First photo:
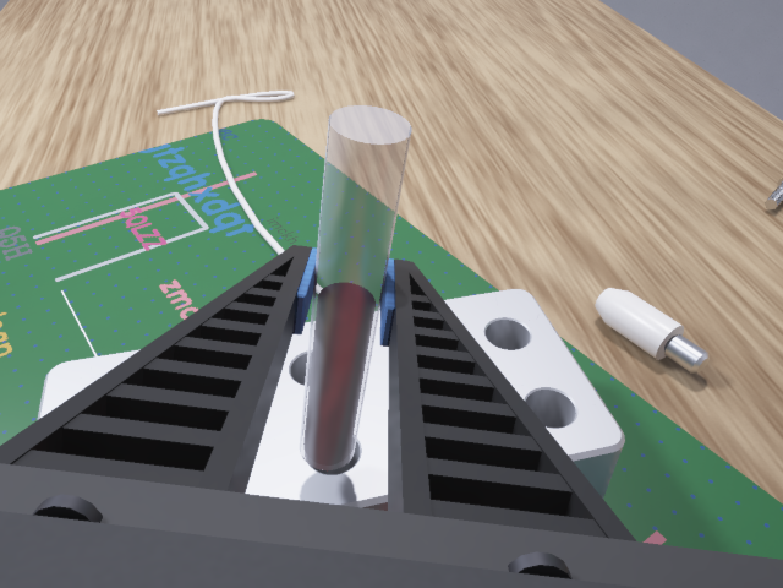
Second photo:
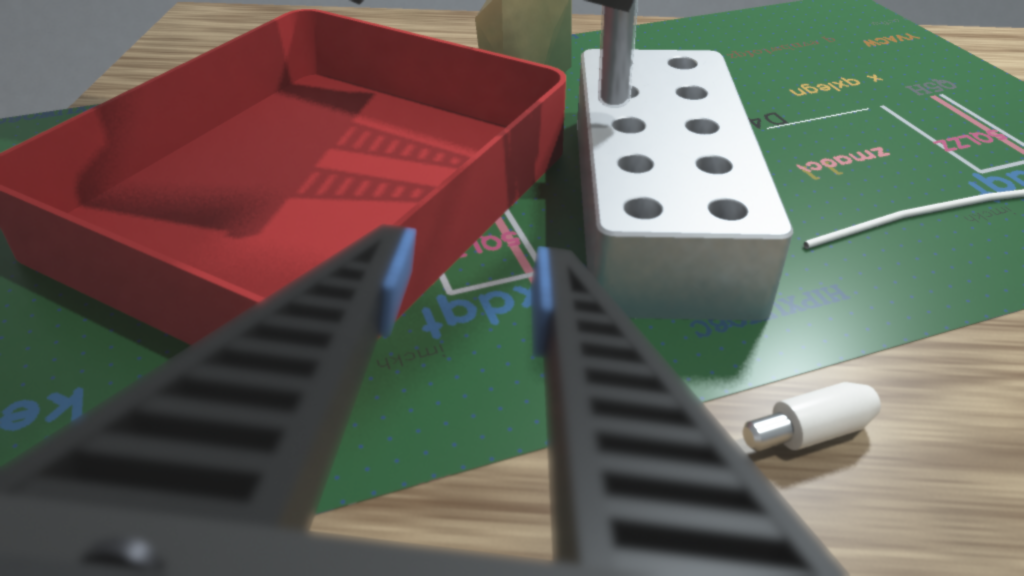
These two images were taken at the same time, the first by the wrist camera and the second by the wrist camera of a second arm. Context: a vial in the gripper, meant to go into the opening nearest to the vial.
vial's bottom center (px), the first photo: (326, 449)
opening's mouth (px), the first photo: (333, 451)
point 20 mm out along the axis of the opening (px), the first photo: (329, 399)
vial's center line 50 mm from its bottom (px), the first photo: (348, 290)
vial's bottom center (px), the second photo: (614, 99)
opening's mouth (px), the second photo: (628, 124)
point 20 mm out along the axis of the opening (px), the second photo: (633, 80)
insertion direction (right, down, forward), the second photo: [0.00, 0.77, 0.64]
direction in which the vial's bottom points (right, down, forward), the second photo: [0.04, 0.68, 0.73]
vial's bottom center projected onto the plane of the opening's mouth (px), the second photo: (612, 121)
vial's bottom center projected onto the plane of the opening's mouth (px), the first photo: (328, 474)

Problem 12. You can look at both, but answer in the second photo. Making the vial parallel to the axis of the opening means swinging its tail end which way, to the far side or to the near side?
far side

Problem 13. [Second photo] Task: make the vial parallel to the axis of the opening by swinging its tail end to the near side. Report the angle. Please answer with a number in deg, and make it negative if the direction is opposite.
-8

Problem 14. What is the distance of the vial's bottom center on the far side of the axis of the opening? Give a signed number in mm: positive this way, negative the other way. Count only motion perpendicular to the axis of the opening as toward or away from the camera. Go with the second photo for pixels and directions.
1.6
